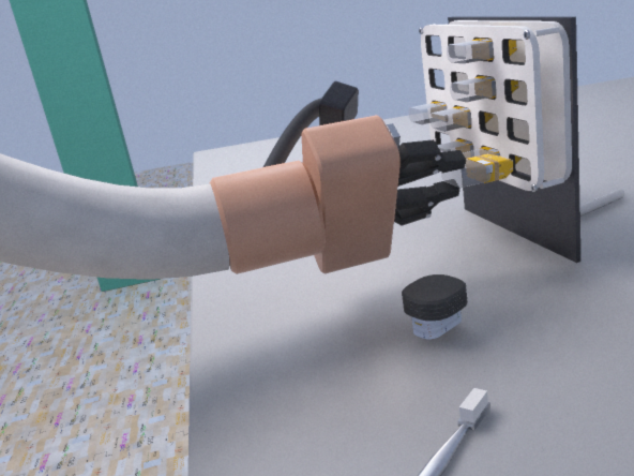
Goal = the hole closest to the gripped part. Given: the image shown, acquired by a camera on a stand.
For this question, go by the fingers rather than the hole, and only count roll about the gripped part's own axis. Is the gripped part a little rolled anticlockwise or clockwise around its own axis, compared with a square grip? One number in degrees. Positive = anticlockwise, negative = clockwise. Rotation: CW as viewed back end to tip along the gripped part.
29
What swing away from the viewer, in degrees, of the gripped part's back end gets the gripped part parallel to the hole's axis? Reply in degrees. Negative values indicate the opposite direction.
4
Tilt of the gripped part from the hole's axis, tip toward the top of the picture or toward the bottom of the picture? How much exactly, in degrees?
2 degrees down
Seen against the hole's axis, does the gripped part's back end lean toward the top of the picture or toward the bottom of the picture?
Up
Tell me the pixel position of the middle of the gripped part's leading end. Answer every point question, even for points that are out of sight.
(506, 163)
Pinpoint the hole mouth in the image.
(519, 167)
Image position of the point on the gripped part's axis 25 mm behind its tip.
(483, 169)
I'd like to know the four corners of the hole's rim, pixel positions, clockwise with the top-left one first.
(508, 154), (529, 160), (530, 181), (510, 174)
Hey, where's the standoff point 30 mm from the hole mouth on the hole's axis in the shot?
(490, 175)
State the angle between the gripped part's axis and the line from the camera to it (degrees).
54
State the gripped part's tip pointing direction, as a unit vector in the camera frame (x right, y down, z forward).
[0.86, -0.23, 0.45]
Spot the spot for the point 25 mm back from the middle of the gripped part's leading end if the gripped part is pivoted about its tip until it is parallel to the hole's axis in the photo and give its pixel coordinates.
(482, 170)
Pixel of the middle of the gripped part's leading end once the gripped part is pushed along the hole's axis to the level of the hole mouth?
(517, 160)
